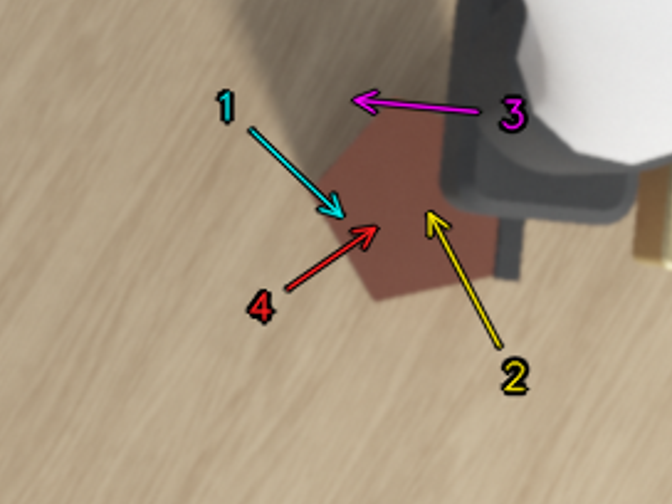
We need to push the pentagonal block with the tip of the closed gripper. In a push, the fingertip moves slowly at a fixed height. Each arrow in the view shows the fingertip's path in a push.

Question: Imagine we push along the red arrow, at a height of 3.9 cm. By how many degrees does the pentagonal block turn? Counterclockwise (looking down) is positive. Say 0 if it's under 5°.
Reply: 0
